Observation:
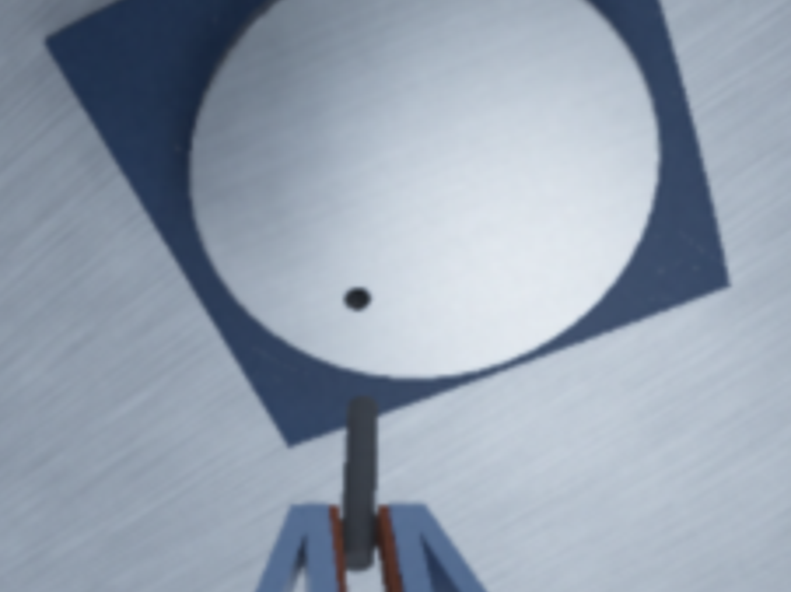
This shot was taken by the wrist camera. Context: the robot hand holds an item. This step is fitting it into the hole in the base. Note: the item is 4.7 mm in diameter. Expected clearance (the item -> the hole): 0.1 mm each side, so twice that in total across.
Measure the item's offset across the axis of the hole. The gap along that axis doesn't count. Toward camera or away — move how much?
1.9 mm toward the camera.

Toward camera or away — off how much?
1.9 mm away from the camera.

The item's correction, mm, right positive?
1.2 mm

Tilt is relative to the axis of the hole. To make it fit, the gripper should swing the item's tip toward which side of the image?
Left

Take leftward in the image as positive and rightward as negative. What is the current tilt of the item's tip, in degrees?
-5.3°

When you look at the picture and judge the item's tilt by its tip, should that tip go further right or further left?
The tip should go further left.
